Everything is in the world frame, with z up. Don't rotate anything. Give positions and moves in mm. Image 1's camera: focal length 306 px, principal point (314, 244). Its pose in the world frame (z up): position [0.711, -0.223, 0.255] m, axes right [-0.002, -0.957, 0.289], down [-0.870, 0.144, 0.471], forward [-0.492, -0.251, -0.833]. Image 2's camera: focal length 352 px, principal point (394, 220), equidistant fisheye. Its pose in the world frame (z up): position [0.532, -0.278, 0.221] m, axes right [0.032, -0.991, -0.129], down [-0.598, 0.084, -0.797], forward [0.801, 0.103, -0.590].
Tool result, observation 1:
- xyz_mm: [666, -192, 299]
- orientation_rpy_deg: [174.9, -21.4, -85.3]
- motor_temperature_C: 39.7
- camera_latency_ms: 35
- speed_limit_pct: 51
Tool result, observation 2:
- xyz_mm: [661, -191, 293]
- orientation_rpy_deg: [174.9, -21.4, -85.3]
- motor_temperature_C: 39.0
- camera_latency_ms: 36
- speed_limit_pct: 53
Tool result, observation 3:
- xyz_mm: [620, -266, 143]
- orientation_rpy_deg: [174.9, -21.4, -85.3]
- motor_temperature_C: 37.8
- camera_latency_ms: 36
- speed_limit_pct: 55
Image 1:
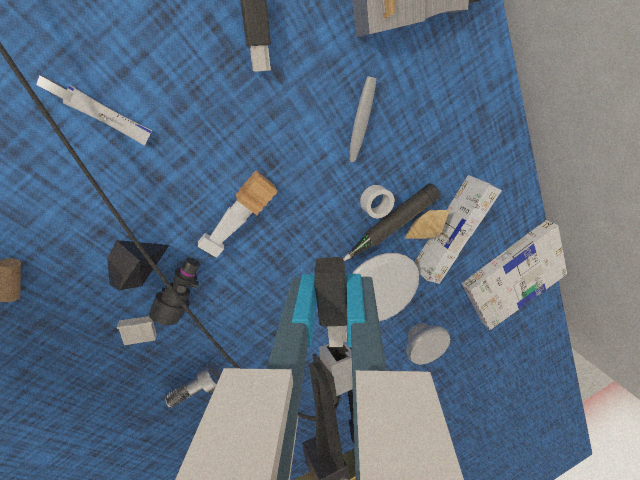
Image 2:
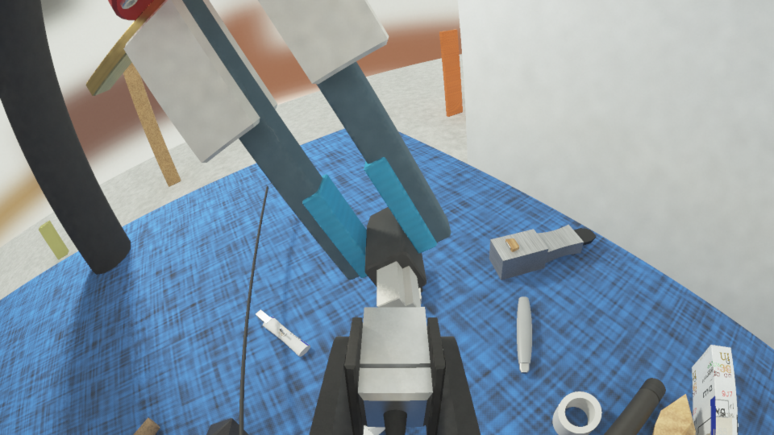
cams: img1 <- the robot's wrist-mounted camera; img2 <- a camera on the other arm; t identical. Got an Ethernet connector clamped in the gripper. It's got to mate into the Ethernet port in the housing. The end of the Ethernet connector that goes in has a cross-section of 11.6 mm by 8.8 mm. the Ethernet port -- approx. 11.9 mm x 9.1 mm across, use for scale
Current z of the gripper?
143 mm

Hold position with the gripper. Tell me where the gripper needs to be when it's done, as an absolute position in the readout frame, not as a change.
[620, -266, 143]

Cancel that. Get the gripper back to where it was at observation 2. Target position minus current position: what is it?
[41, 75, 150]

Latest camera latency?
36 ms
